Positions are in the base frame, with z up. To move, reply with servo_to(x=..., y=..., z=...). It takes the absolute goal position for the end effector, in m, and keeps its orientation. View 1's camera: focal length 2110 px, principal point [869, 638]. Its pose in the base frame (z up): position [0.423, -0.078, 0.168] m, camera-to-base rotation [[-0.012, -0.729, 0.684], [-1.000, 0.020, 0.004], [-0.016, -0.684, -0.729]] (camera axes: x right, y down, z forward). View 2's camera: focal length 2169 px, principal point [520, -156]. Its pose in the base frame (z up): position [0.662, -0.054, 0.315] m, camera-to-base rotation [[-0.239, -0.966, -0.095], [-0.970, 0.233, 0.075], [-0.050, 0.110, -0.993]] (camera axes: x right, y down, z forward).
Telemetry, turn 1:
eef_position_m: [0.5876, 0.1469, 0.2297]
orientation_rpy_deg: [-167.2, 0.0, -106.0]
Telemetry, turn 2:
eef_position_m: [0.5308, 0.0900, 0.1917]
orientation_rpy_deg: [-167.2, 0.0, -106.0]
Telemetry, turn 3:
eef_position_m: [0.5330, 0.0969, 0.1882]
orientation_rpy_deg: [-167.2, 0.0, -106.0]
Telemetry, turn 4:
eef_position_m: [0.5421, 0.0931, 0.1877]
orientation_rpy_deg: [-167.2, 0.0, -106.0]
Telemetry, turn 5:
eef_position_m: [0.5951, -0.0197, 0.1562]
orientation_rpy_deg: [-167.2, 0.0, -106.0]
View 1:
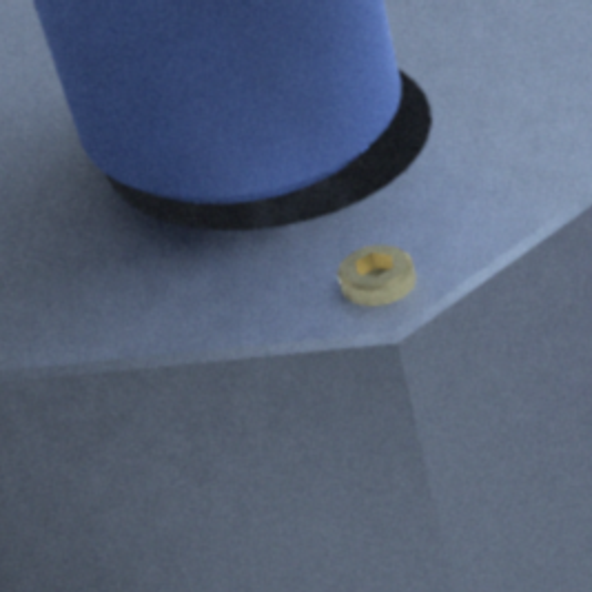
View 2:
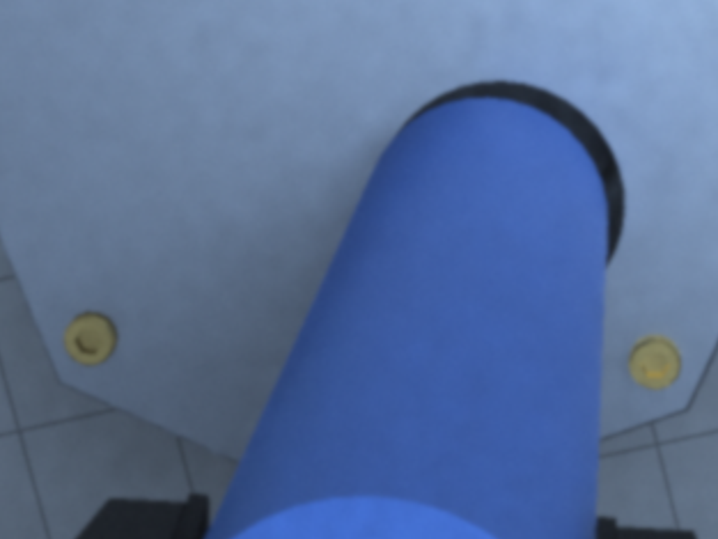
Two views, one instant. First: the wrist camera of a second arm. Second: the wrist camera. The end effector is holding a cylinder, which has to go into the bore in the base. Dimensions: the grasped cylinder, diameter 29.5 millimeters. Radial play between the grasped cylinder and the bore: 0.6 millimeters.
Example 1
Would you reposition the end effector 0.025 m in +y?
servo_to(x=0.5951, y=0.0053, z=0.1562)

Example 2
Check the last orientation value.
[-167.2, 0.0, -106.0]

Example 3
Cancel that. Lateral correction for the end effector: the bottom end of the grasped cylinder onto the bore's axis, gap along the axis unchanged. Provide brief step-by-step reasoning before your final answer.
Now at [0.5951, -0.0197, 0.1562]
Move by [0.0004, -0.0017, 0.0000]
x: 0.5951 + 0.0004 = 0.5955
y: -0.0197 - 0.0017 = -0.0214
z: 0.1562 + 0.0000 = 0.1562
Answer: servo_to(x=0.5955, y=-0.0214, z=0.1562)
